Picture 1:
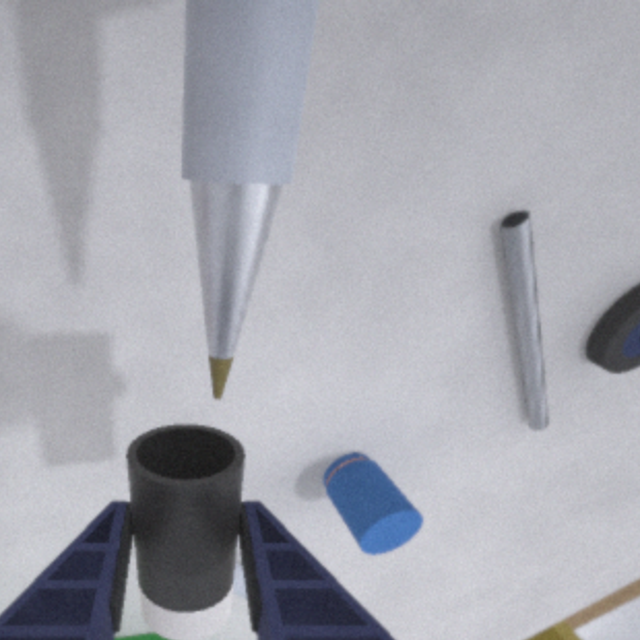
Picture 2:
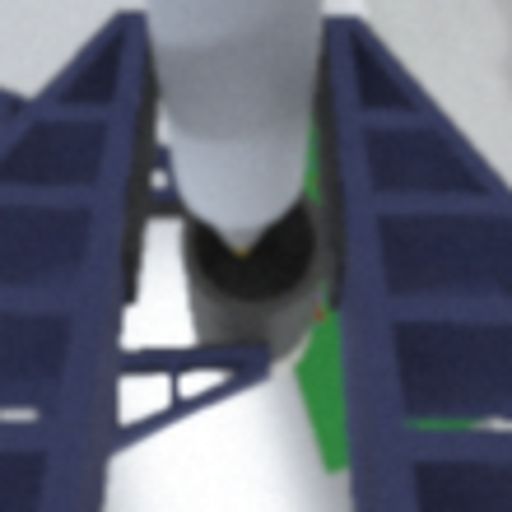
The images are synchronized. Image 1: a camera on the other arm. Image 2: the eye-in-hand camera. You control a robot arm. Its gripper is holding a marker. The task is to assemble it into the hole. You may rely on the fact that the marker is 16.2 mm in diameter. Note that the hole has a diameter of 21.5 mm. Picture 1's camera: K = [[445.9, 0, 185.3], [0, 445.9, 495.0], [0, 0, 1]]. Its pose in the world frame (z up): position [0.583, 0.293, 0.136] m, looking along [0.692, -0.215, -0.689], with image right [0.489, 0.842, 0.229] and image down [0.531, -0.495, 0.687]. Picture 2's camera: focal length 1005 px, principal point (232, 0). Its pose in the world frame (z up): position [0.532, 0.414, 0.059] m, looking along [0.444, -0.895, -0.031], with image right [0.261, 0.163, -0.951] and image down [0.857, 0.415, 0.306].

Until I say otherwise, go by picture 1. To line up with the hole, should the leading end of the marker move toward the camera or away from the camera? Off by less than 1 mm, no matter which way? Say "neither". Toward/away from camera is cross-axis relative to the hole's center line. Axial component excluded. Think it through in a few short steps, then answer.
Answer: Picture 1: leading end at (217, 397), hole at (185, 451)
Picture 2: leading end at (241, 248), hole at (253, 239)
Let g be the gap along the axis, d the offset away from picture 1's camera, and s the offset to the right in picture 1
s ≈ 6.3 mm
In picture 1 it looks 10.5 mm out along the axis: 0.86 g + 0.51 d - 0.02 s = 10.5
In picture 2 it looks -1.8 mm across the axis (right is positive): 1.0 d + 0.07 s = -1.8
Solving: g = 13.7 mm, d = -2.2 mm
Answer: Away

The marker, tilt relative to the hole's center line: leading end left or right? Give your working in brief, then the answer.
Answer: Leading end at (217, 397)
50 mm back along its center line: (249, 31)
If it were straight, that would be at (234, 32)
The difference has a component of 14.5 px right
At about 7.9 px/mm, that's 14.5 / 7.9 = 1.8 mm
Its rear end leans asin(1.8 / 50) = 2° that way, so its leading end points left
Answer: Left
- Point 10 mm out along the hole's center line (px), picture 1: (185, 409)
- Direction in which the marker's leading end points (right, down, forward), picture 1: [-0.04, 0.79, 0.61]
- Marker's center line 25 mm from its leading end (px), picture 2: (240, 192)
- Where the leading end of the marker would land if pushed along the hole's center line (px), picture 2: (241, 275)
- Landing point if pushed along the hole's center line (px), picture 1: (214, 457)

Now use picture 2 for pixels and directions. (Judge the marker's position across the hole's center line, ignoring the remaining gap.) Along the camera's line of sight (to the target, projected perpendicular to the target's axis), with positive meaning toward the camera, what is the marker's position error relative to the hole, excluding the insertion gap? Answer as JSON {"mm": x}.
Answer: {"mm": 6.4}

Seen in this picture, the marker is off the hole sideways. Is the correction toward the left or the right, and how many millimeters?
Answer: Toward the right, 1.9 mm

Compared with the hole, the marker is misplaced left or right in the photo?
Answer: Left
